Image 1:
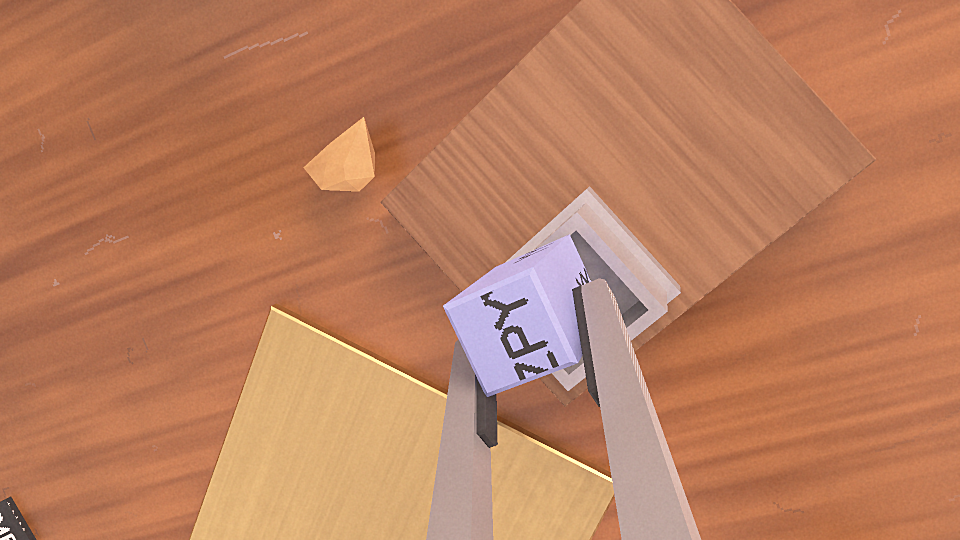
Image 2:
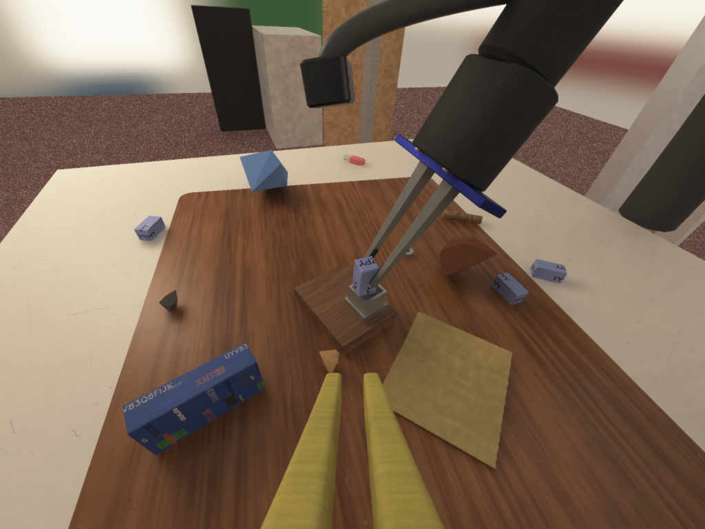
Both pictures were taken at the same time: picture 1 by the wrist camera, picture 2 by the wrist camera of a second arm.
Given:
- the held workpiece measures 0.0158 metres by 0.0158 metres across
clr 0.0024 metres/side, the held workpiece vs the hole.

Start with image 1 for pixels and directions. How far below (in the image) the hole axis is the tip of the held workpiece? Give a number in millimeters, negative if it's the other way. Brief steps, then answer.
Tip at (550, 287), hole at (572, 303)
Gap along the axis ≈ 3.7 mm
Pushed straight in, it lands at (553, 283)
Its miss has a component of 19.2 px toward the top of the picture
Scale that way ≈ 5.02 px/mm
Offset = 19.2 / 5.02 = 3.8 mm
Answer: -3.8
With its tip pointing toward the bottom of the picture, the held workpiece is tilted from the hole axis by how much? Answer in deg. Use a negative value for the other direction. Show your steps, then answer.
Tip at (550, 287)
30 mm back along its center line: (511, 331)
If it were straight, that would be at (521, 330)
The difference has a component of 2.1 px toward the bottom of the picture
At about 6.35 px/mm, that's 2.1 / 6.35 = 0.3 mm
Its rear end leans asin(0.3 / 30) = 1° that way, so its tip points toward the top of the picture
Answer: -1
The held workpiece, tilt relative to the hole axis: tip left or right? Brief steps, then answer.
Tip at (550, 287)
30 mm back along its center line: (511, 331)
If it were straight, that would be at (521, 330)
The difference has a component of 10.9 px left
At about 6.5 px/mm, that's 10.9 / 6.5 = 1.7 mm
Its rear end leans asin(1.7 / 30) = 3° that way, so its tip points right
Answer: Right
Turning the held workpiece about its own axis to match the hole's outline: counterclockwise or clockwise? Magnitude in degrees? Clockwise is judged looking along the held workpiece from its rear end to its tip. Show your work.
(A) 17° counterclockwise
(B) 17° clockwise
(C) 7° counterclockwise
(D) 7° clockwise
Across its tip, its midline runs from (534, 253) to (566, 321)
Matched to the hole, that would run from (525, 259) to (575, 315)
So it's rolled about 17° clockwise
Answer: A
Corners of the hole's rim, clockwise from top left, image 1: (499, 298), (576, 230), (648, 310), (568, 374)
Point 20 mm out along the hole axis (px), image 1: (558, 332)
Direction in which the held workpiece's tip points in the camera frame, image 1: [0.29, -0.20, 0.94]
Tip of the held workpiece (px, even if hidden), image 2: (363, 288)
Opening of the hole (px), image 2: (367, 288)
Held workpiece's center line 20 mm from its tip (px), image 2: (365, 273)
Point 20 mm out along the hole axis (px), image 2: (370, 273)
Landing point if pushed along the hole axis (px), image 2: (363, 291)
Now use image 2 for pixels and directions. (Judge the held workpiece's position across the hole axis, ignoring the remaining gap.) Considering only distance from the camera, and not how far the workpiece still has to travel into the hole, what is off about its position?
It is too close to the camera
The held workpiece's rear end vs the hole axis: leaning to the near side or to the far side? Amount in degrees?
3° to the near side
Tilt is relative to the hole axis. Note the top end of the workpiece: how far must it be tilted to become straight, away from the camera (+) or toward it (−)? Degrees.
3°
